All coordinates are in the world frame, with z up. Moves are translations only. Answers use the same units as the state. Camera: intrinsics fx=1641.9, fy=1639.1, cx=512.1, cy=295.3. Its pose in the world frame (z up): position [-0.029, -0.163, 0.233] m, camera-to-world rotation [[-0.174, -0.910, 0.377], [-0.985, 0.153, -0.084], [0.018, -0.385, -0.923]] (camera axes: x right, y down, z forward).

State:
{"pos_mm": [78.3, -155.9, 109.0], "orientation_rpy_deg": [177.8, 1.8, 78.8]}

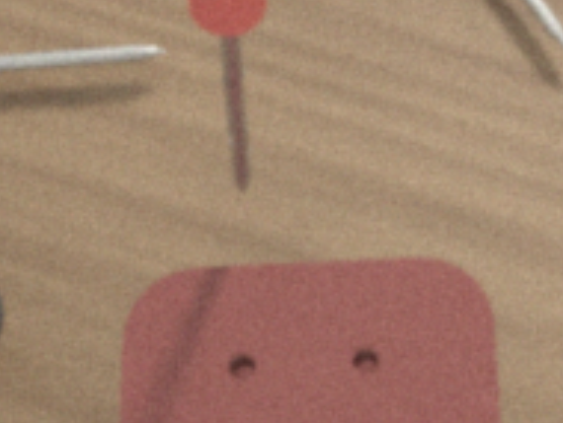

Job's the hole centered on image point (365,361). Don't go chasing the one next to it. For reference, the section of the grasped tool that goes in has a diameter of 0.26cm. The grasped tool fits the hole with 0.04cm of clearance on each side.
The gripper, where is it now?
[78.3, -155.9, 109.0]
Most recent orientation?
[177.8, 1.8, 78.8]
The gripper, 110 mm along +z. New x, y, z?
[78.3, -155.9, 219.0]
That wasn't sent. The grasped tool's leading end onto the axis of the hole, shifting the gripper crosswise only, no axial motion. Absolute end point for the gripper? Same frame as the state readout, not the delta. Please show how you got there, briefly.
Now at [78.3, -155.9, 109.0]
Move by [-25.9, -12.8, 0.0]
x: 78.3 - 25.9 = 52.4
y: -155.9 - 12.8 = -168.7
z: 109.0 + 0.0 = 109.0
Answer: [52.4, -168.7, 109.0]
